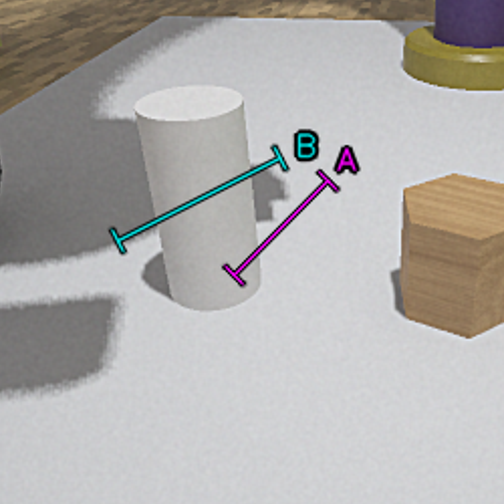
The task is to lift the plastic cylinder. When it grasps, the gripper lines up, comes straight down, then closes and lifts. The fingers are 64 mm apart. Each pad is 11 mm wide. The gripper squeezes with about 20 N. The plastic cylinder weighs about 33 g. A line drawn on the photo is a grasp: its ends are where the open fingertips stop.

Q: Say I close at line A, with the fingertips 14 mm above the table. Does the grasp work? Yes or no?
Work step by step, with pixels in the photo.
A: Open fingertips: (234, 275) and (327, 180)
Way in: clear.
The fingers overlap it by 45 mm from their tips.
They only catch its edge, so the first finger pushes it aside.
Answer: No
